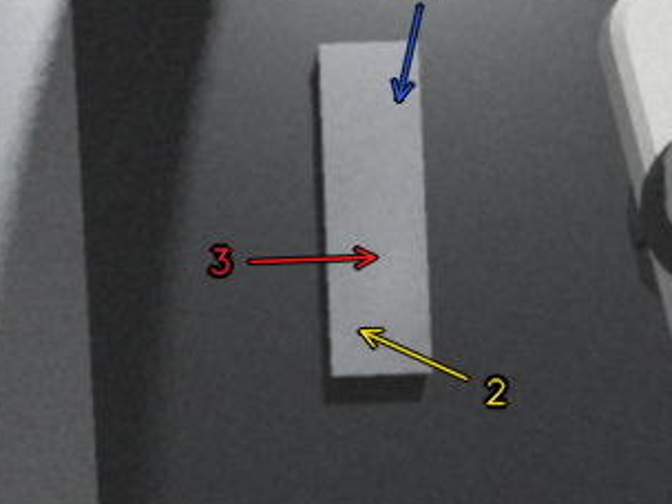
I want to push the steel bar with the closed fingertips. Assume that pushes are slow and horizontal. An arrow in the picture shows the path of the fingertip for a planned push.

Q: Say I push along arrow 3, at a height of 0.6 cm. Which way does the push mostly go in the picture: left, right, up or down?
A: right

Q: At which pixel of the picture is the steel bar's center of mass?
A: [373, 210]

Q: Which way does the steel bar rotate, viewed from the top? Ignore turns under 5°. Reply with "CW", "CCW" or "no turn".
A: CCW
